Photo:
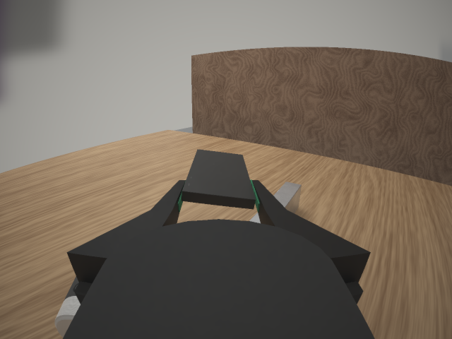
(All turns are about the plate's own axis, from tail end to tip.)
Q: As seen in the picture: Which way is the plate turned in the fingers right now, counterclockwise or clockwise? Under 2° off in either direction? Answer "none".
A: Clockwise
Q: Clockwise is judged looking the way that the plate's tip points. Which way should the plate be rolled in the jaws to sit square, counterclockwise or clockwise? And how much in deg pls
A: 7° counterclockwise
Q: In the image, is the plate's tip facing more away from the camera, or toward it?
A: Away
